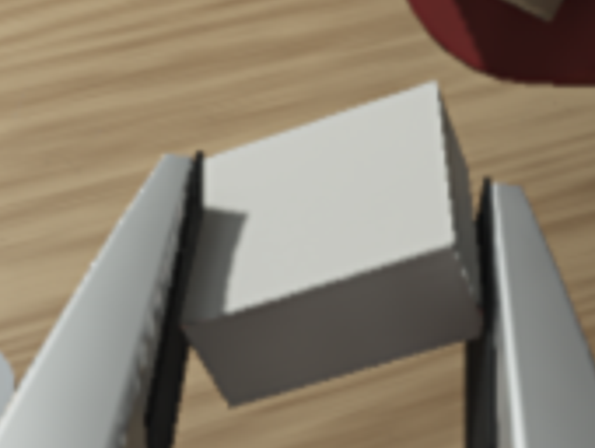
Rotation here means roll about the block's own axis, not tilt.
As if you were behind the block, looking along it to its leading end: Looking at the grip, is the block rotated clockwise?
No
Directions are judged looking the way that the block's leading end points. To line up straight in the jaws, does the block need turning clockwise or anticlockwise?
Clockwise
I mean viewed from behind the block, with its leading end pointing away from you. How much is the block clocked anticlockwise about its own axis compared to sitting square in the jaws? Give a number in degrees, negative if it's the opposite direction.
25
